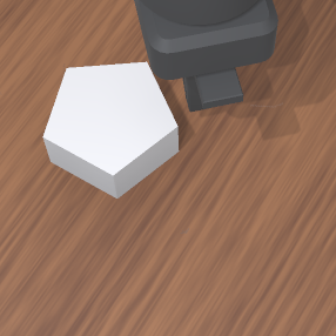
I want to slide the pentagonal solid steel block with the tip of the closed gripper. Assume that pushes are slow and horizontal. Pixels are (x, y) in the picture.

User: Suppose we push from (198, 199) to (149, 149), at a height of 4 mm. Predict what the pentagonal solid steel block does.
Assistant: It slides, and turns counterclockwise by about 10° (seen from above).
